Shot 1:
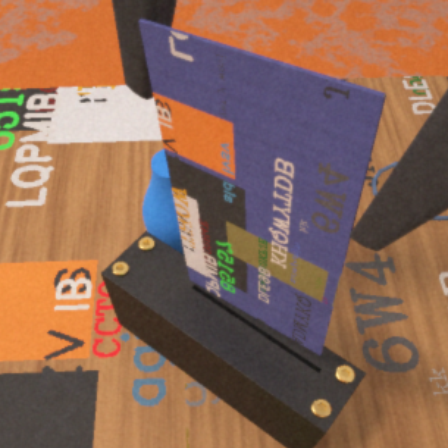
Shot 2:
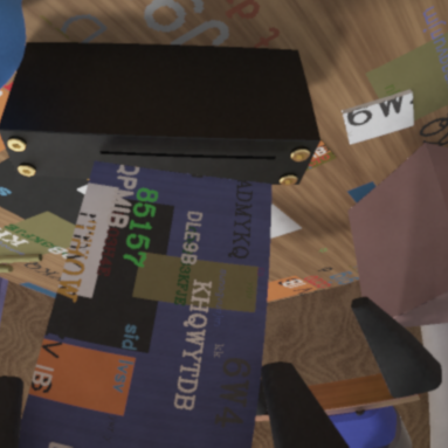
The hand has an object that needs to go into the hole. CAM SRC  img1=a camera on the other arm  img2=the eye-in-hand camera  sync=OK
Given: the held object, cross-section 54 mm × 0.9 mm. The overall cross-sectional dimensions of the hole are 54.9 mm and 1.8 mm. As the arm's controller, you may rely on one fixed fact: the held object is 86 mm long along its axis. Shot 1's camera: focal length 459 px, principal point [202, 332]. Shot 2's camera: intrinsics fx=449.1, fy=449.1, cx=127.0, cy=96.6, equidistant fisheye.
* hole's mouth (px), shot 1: [253, 326]
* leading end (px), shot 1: [251, 314]
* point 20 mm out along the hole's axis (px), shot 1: [259, 296]
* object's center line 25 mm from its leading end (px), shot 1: [250, 267]
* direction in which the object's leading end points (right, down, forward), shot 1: [0.10, 0.52, 0.85]
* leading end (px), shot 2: [182, 173]
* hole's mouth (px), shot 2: [188, 155]
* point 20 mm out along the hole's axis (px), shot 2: [188, 213]
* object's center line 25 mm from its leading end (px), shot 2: [170, 250]
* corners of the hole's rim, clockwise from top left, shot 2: [101, 150], [274, 156], [273, 159], [101, 154]
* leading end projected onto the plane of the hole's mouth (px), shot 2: [183, 155]
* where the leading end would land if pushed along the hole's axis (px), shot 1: [249, 323]
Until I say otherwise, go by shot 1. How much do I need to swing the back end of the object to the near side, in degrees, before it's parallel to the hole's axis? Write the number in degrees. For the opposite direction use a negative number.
3
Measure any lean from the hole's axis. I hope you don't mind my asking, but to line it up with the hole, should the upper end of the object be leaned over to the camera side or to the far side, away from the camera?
Camera side
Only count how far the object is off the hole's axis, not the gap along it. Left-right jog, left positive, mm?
-1.5 mm
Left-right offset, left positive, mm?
1.5 mm
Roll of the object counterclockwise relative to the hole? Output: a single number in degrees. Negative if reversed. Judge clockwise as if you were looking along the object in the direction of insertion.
0
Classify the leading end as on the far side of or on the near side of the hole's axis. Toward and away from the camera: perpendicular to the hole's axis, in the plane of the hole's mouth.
far side
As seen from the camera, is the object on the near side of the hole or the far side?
far
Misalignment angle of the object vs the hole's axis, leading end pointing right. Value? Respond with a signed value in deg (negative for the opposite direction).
6
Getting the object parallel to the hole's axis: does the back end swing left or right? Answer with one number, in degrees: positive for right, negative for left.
6
